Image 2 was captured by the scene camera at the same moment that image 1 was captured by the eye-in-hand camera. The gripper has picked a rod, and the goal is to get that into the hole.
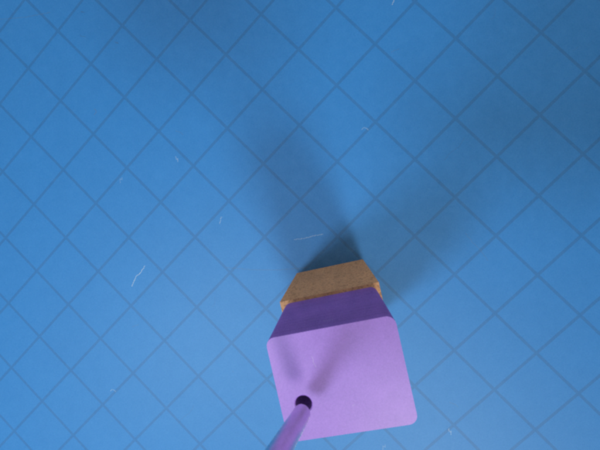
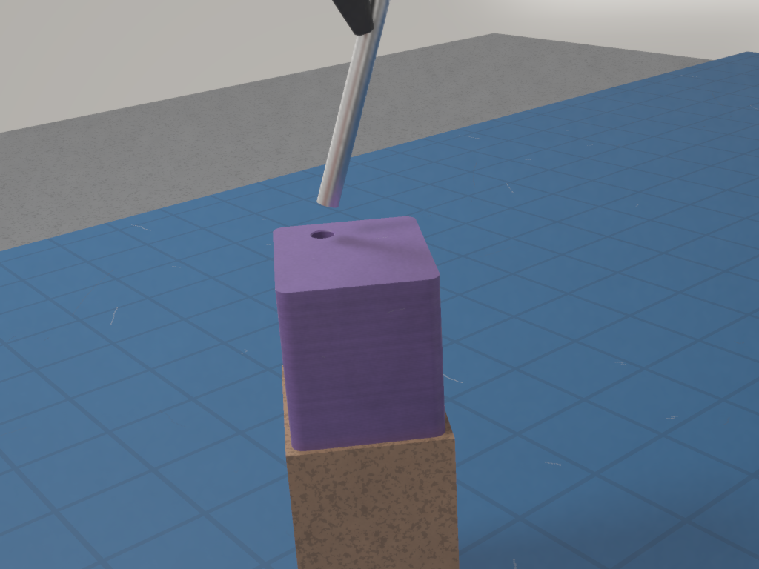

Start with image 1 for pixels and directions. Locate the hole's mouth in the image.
[303, 403]
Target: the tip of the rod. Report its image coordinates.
[301, 413]
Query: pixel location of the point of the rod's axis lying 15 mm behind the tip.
[292, 429]
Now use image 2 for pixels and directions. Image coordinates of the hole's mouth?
[322, 234]
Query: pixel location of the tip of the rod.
[327, 203]
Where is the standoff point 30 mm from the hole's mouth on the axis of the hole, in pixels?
[314, 130]
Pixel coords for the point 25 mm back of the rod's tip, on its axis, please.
[348, 117]
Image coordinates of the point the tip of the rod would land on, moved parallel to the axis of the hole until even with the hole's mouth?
[330, 234]
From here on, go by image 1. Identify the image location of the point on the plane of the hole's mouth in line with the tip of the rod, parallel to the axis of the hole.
[304, 398]
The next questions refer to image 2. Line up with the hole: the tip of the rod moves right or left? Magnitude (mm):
2.1 mm left
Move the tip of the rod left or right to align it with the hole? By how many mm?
2.1 mm left
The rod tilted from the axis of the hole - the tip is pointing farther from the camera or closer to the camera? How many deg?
2.9° closer
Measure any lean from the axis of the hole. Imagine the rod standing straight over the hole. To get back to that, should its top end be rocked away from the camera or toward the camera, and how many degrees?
Toward the camera, 2.9 degrees.
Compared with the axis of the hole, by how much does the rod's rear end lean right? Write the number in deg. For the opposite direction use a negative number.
+17.9
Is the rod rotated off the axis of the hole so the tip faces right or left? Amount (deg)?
17.9° left
